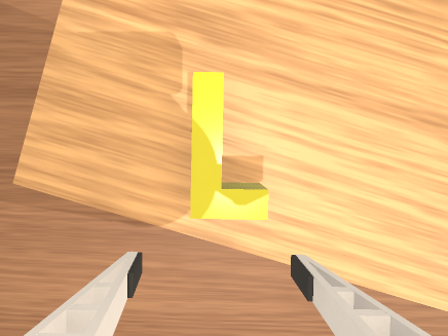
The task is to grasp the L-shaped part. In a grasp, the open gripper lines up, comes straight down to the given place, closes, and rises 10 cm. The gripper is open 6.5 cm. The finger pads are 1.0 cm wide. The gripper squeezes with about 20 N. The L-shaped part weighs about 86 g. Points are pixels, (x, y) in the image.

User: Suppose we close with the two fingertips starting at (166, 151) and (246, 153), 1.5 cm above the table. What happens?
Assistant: It's held firmly, and lifts cleanly.
